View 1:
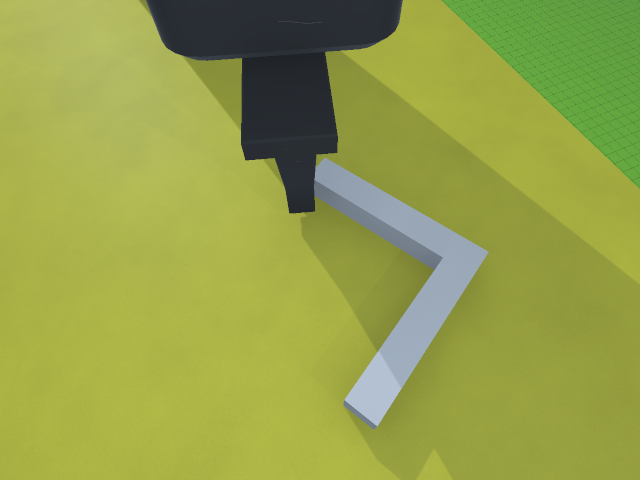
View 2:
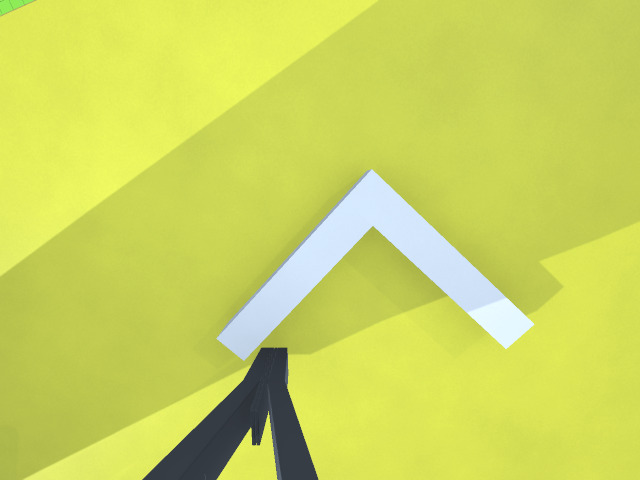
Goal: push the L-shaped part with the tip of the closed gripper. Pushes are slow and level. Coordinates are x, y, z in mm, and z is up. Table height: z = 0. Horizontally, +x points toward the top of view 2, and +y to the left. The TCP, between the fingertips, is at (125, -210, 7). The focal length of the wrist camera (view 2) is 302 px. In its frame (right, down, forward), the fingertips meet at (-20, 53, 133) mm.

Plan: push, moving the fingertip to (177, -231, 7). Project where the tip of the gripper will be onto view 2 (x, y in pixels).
(324, 245)

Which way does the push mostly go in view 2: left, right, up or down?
up

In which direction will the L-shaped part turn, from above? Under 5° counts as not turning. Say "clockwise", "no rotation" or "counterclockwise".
clockwise

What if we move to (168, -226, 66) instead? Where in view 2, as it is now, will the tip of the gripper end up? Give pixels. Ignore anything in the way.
(299, 339)
